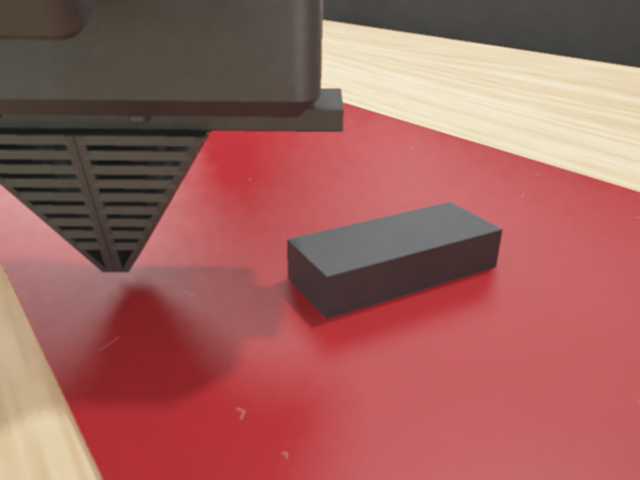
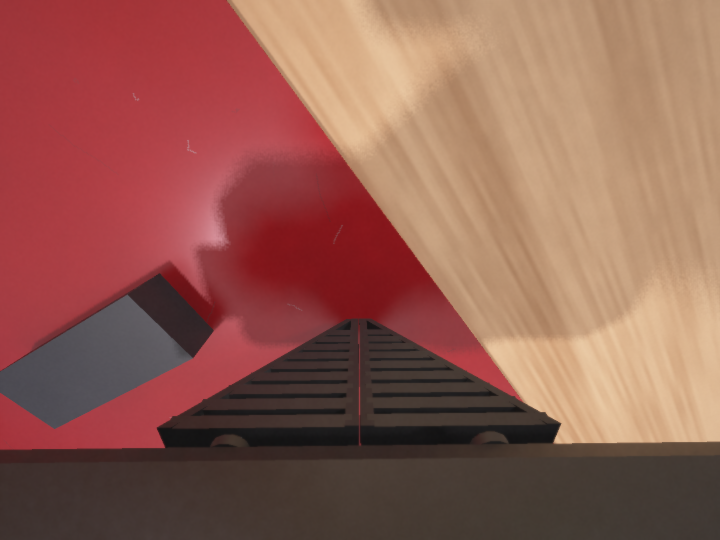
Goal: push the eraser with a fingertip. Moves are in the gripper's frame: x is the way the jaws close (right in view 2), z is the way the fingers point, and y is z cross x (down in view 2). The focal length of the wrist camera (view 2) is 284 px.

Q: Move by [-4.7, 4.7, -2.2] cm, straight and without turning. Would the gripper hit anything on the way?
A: No.

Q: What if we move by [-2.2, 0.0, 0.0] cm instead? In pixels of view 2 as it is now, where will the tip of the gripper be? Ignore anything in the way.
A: [288, 338]
